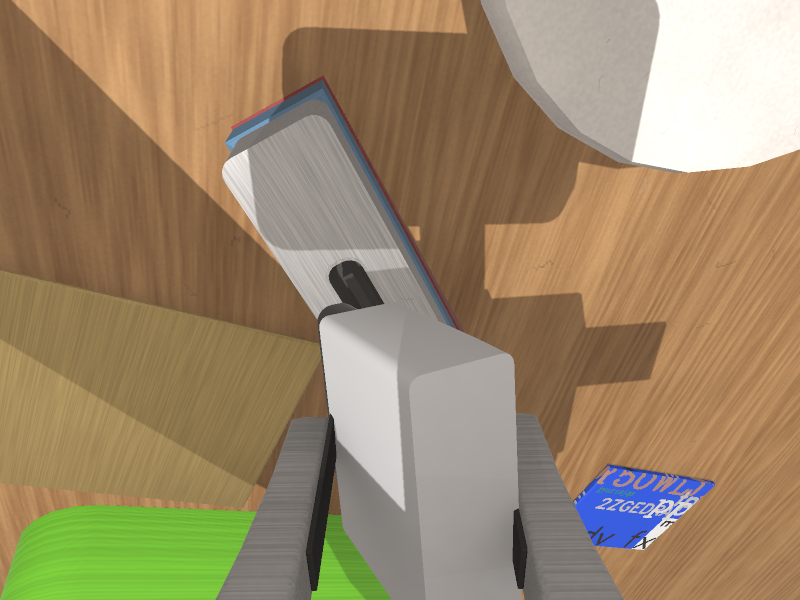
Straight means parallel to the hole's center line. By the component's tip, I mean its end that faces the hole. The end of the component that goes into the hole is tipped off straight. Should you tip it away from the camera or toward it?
toward
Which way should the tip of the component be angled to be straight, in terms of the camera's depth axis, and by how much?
Toward the camera, 13.0°
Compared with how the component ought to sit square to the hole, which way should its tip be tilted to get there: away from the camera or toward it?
Toward it
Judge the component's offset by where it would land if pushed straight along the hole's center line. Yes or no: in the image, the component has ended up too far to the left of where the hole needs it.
Yes
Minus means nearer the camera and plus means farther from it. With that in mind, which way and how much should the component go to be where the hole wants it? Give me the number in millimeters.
+2 mm
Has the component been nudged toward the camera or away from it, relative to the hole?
Toward it
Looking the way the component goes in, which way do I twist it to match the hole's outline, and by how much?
Counterclockwise, 25.9°
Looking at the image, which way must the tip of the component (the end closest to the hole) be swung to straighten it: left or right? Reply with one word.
right
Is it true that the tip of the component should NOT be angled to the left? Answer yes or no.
yes
